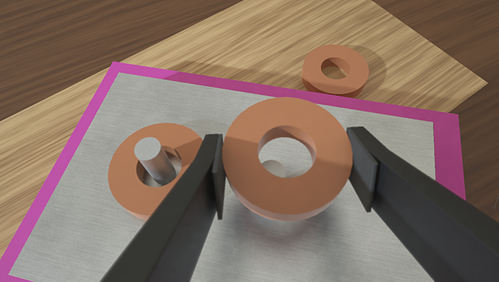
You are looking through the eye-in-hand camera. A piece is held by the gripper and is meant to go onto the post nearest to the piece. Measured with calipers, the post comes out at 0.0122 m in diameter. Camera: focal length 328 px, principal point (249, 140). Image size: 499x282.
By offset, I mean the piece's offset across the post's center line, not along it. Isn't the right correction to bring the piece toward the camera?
Yes
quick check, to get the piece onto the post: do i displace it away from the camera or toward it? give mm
toward the camera, 4.3 mm
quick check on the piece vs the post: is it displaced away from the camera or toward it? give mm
away from the camera, 4.3 mm
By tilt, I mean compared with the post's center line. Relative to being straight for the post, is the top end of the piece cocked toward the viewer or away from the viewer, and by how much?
Toward the viewer, 2°
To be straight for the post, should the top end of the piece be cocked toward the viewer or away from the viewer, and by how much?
Away from the viewer, 2°
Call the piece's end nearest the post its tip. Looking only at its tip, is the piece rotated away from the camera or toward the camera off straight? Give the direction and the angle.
Away from the camera, 2°
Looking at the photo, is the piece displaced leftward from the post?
No
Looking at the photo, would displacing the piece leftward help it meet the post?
Yes
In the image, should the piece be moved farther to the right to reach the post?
No
